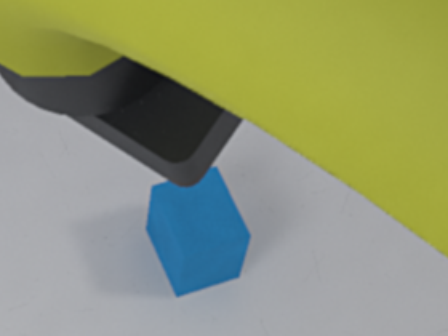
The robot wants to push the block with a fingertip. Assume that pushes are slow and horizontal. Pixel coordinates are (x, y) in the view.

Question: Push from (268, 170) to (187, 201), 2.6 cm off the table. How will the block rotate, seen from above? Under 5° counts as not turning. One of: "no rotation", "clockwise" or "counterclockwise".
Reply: counterclockwise
